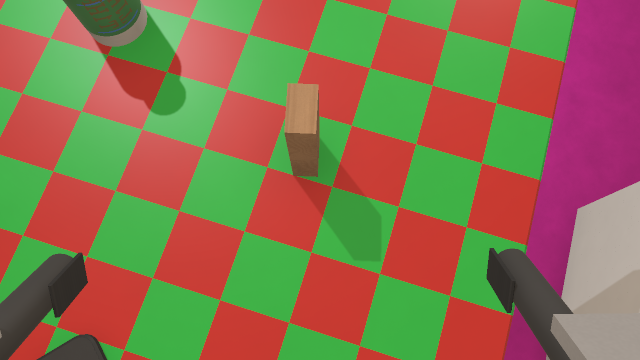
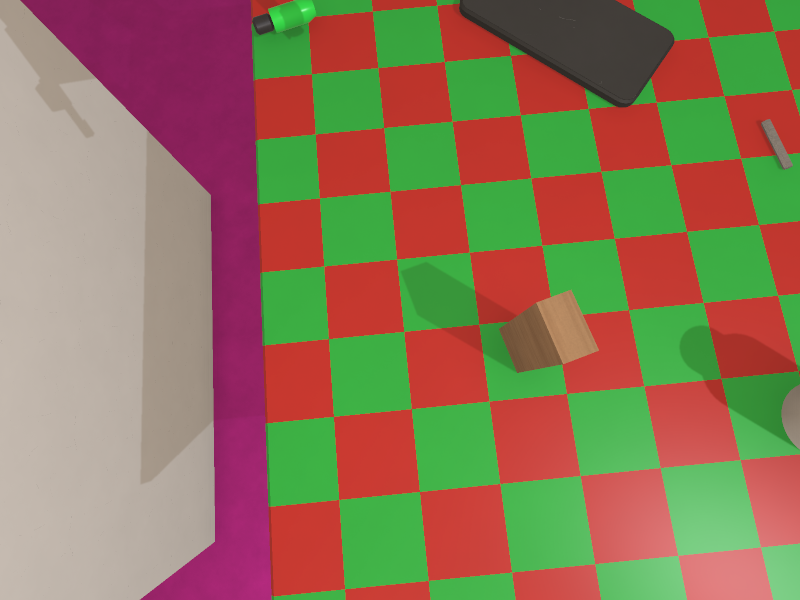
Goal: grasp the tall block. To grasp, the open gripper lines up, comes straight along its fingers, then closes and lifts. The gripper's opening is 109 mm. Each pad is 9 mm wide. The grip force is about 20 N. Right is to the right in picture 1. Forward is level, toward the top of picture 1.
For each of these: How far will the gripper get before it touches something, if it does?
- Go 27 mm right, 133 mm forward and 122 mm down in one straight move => All the way
